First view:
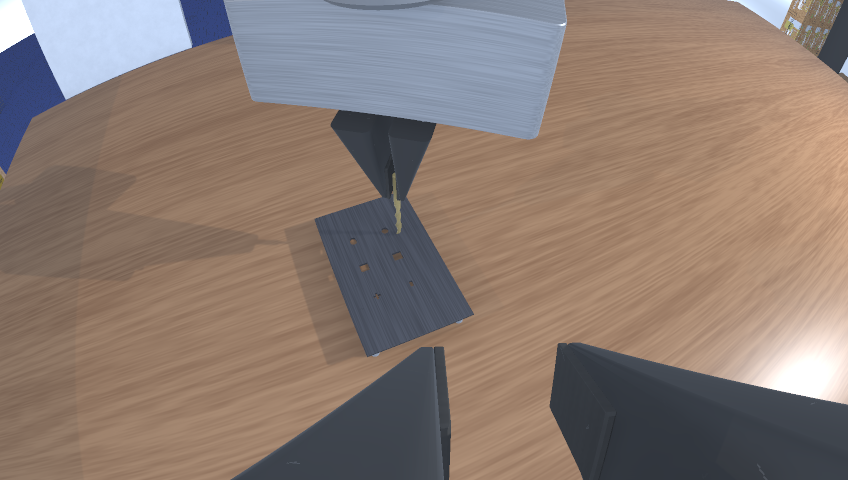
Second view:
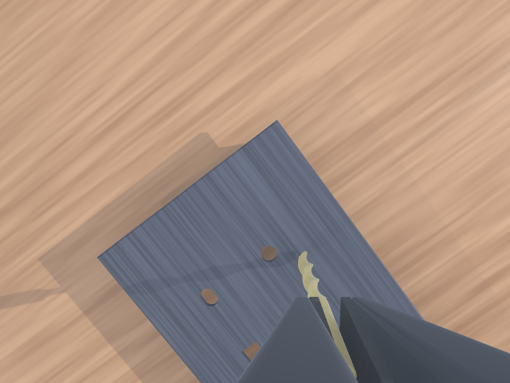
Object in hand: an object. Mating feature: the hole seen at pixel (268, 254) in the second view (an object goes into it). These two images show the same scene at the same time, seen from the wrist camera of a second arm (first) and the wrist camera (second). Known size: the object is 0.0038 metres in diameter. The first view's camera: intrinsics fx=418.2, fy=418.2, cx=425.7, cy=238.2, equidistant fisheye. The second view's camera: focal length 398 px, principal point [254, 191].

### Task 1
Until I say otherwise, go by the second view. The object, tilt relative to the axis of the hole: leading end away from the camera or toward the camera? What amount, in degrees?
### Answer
Toward, 3°
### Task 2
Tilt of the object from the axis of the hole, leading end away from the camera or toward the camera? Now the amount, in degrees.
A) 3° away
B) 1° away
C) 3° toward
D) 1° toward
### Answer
C
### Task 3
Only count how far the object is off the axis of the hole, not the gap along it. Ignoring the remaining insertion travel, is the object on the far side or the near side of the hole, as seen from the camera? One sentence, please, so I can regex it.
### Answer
It is on the far side.
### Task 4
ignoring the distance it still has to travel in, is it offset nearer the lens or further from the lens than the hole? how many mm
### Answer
further from the lens, 2.5 mm
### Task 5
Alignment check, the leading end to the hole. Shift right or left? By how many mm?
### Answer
Left, 8.6 mm
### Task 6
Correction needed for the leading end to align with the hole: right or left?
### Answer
Left
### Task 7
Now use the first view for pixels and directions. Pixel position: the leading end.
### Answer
[398, 232]
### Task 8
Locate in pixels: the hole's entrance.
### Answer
[384, 230]
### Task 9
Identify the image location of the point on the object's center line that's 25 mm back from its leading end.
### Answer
[397, 206]
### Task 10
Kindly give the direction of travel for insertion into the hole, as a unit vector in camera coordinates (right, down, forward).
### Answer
[-0.03, 0.61, 0.79]
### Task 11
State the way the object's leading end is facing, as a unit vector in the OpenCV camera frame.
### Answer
[-0.02, 0.57, 0.82]
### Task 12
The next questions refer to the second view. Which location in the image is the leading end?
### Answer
[302, 256]
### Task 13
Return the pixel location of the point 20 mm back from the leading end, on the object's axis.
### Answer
[313, 288]
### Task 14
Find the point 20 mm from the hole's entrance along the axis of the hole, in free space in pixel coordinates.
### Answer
[271, 279]
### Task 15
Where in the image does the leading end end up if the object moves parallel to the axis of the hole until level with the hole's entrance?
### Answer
[301, 255]
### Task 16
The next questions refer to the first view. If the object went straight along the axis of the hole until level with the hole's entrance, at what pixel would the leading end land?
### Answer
[398, 233]
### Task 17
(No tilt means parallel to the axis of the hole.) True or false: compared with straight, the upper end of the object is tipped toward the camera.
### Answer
True
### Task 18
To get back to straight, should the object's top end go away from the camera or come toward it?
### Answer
Away
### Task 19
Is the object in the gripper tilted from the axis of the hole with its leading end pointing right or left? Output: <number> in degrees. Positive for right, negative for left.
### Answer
+1
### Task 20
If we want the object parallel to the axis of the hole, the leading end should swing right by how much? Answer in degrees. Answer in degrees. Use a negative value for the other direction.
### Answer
-1
